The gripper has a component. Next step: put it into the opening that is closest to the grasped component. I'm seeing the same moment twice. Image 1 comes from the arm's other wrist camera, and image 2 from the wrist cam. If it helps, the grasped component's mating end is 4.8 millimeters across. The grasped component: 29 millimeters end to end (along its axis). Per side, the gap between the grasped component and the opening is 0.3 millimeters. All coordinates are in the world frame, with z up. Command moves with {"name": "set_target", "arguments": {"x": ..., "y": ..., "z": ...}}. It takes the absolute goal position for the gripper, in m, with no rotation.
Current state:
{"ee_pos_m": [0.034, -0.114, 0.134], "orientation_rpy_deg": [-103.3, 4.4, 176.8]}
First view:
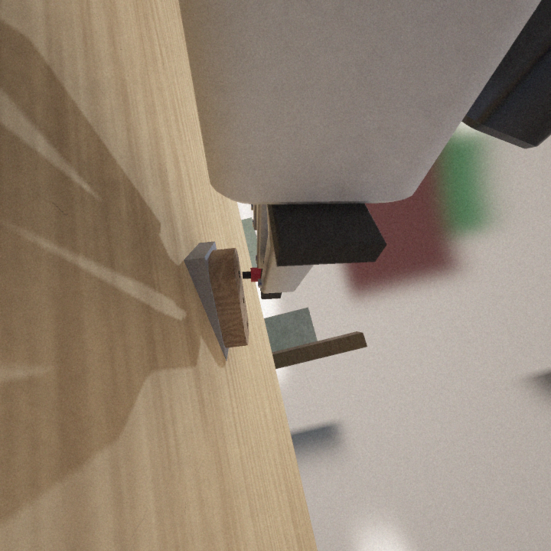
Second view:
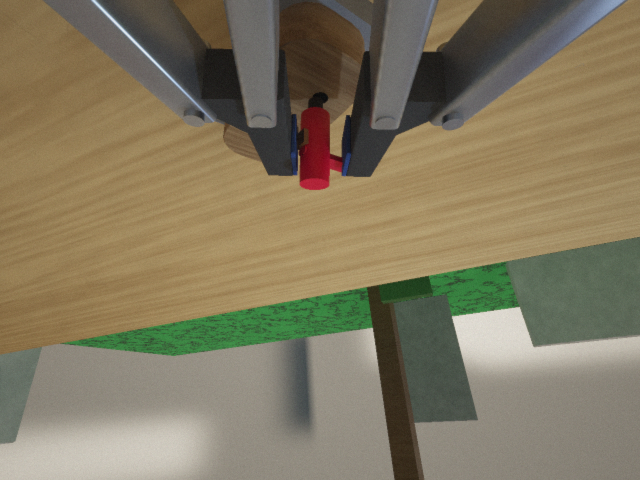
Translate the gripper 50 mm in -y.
{"name": "set_target", "arguments": {"x": 0.034, "y": -0.164, "z": 0.134}}
